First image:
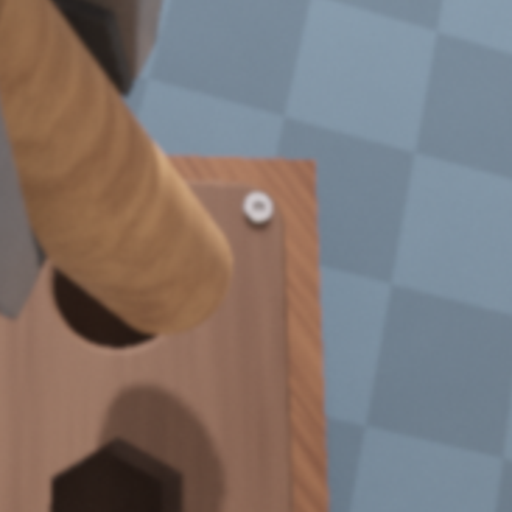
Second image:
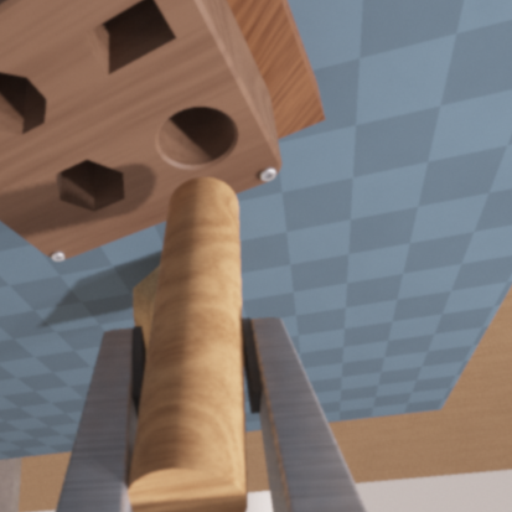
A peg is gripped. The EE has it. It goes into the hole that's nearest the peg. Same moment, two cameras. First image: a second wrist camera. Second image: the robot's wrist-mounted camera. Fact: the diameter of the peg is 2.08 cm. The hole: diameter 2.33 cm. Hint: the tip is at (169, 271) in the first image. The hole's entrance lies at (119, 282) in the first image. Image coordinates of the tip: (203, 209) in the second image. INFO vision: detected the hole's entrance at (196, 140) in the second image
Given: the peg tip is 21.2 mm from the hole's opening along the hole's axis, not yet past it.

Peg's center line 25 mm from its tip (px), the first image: (125, 226)
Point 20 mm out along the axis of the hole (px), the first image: (131, 258)
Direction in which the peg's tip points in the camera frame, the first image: [0.12, 0.36, 0.92]
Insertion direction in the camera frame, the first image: [-0.25, 0.31, 0.92]
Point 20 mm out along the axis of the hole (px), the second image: (201, 191)
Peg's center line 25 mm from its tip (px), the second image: (200, 258)
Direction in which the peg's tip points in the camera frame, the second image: [0.09, -0.69, 0.72]
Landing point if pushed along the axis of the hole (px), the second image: (198, 155)
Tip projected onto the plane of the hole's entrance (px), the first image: (153, 295)
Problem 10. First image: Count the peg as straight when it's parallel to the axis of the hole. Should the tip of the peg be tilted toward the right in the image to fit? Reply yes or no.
no
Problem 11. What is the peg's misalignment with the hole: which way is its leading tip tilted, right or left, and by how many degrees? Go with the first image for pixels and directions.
Right, 22 degrees
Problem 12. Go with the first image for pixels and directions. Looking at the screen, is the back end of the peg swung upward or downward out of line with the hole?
upward
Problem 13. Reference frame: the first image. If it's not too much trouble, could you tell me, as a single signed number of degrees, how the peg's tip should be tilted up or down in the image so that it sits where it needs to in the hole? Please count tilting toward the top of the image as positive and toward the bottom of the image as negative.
+3°
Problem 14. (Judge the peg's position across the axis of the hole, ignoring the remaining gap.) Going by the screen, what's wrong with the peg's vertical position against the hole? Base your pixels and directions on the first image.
It's low
